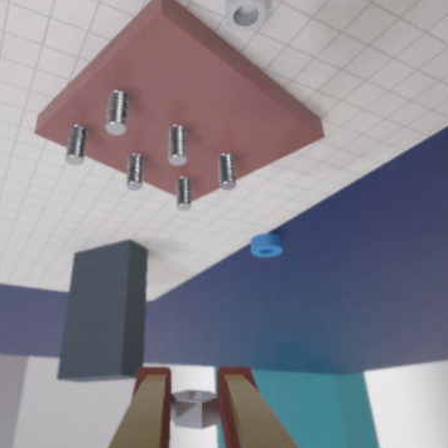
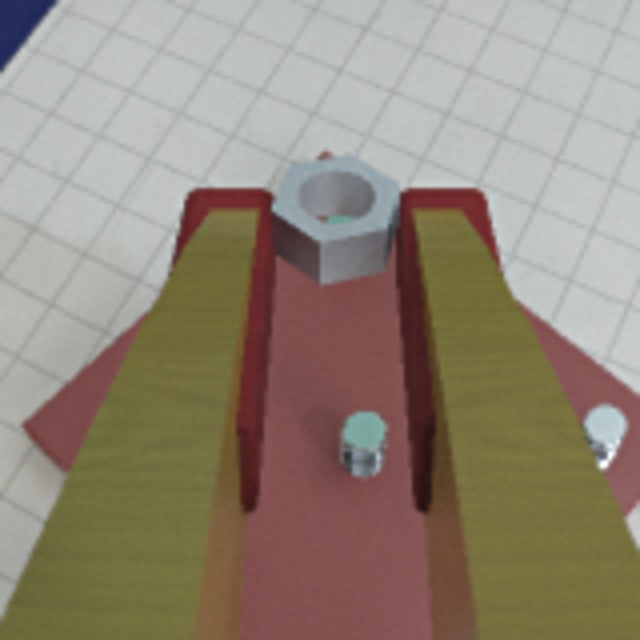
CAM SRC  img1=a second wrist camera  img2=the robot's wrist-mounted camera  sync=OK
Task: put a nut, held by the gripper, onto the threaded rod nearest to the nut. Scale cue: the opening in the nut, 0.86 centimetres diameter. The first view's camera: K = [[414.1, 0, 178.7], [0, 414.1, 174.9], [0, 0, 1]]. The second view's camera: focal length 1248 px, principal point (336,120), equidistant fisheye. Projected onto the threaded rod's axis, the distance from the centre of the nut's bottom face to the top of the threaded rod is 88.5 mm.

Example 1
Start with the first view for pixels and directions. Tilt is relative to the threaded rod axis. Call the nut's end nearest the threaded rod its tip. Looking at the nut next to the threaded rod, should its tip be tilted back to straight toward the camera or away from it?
Its tip should be tilted back away from the camera.
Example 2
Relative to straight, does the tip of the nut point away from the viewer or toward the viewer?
toward
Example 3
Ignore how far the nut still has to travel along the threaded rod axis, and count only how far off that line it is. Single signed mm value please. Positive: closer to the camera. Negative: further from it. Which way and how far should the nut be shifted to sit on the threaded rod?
-8.9
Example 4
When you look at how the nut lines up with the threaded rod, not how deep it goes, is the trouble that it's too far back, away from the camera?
No
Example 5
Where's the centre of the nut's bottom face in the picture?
(194,395)
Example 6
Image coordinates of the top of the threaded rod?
(177,160)
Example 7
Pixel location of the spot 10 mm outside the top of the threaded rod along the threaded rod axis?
(177,181)
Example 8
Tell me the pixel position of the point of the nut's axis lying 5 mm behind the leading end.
(194,414)
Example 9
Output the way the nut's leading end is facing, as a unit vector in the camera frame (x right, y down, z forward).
[0.01, -0.97, 0.25]
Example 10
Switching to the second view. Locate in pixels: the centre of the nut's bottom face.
(335,241)
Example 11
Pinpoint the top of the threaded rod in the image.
(364,430)
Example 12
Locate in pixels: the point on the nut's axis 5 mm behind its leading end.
(336,208)
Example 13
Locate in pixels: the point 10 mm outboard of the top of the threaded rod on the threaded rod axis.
(366,411)
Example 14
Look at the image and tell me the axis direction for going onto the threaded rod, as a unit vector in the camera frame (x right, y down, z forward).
[0.00, 0.56, 0.83]
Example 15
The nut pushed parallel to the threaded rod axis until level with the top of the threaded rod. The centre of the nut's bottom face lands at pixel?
(335,477)
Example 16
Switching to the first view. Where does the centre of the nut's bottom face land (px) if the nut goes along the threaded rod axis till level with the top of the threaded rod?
(190,148)
